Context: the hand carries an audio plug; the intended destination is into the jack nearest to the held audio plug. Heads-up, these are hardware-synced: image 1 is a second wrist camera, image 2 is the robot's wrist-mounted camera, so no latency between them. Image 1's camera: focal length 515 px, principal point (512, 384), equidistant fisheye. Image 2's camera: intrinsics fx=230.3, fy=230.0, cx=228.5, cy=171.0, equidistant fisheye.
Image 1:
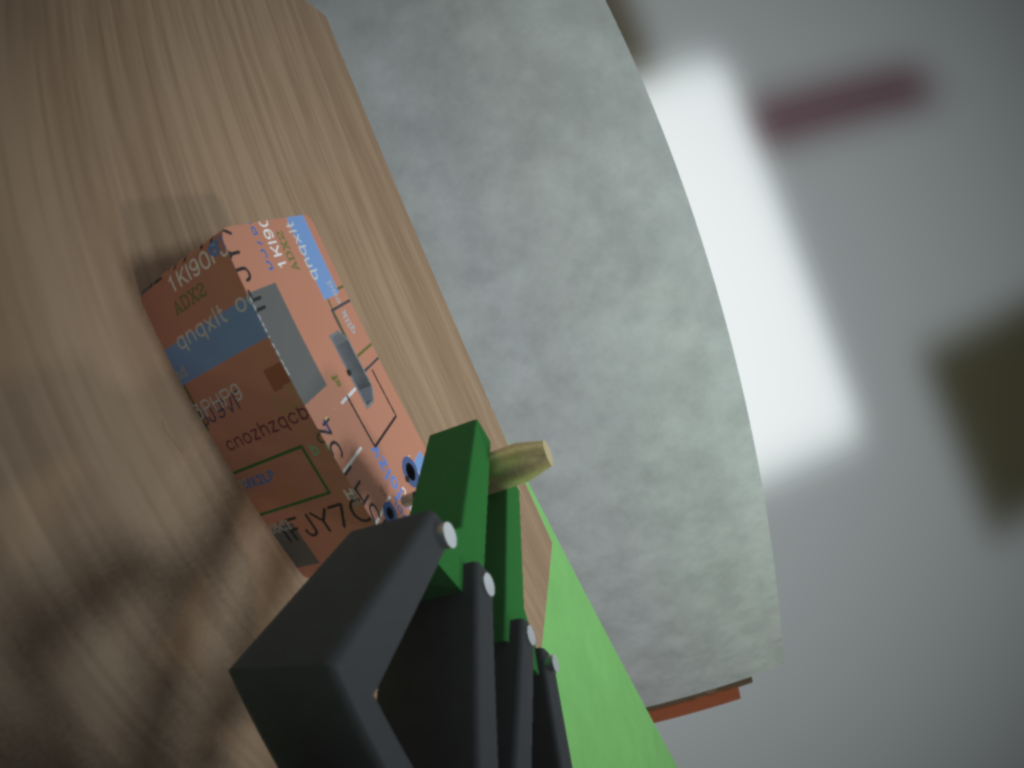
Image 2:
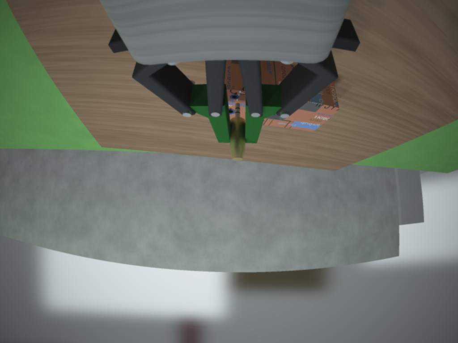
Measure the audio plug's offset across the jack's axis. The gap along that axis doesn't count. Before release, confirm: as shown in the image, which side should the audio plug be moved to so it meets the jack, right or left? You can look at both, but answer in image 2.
Left
